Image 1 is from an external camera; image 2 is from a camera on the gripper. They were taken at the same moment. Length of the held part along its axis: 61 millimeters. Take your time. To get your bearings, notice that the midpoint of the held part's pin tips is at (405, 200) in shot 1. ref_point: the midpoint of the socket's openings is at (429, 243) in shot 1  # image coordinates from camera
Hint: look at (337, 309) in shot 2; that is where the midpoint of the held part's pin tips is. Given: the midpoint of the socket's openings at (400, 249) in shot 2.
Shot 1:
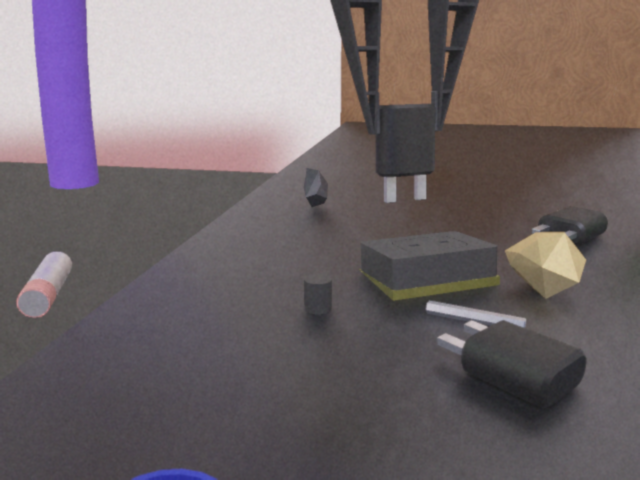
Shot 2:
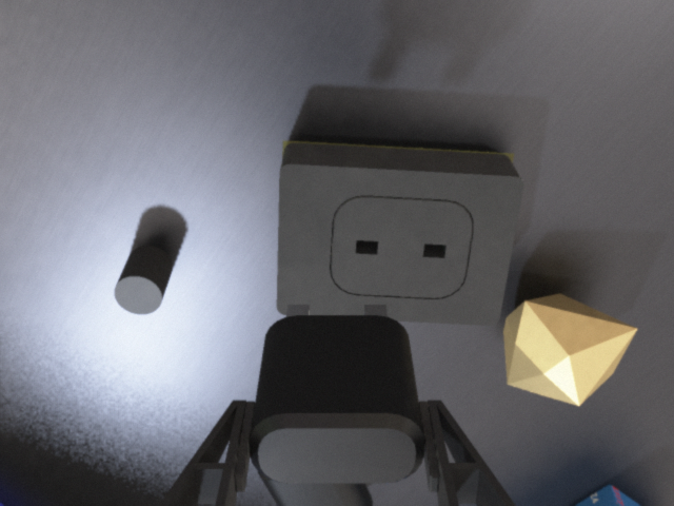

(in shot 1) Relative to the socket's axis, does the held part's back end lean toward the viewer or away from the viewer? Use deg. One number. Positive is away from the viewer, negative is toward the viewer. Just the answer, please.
0

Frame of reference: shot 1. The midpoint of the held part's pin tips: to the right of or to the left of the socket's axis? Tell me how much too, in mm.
left, 16 mm

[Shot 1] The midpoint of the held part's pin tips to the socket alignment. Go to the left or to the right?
right

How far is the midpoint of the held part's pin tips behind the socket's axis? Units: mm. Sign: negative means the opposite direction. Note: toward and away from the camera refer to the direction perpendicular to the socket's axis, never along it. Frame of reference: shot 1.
-14

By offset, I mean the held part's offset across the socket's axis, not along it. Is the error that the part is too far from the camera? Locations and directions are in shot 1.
No

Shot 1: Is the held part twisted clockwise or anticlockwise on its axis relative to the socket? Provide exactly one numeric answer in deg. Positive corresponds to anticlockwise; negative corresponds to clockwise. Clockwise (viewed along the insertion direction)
+3

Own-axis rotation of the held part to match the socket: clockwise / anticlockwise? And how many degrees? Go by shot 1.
clockwise, 3 deg

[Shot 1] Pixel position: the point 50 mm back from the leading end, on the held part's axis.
(405, 121)

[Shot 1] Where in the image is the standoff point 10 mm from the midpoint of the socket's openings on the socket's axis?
(429, 229)

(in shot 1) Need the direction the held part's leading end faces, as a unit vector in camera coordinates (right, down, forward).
[0.03, 0.98, 0.21]

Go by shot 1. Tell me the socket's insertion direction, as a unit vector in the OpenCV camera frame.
[0.04, 0.98, 0.22]

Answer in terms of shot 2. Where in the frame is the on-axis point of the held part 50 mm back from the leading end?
(337, 424)

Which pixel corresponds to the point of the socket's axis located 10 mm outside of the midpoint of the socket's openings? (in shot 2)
(402, 263)

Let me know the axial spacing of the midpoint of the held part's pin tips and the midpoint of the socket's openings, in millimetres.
31 mm

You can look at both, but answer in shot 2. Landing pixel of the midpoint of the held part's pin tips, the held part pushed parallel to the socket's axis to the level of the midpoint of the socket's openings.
(337, 259)

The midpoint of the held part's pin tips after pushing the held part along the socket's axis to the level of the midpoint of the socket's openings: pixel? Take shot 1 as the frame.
(405, 248)

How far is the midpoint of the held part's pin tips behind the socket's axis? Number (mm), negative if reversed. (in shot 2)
+2

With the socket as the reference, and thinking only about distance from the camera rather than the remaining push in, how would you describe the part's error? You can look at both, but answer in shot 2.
Further from the camera than the target
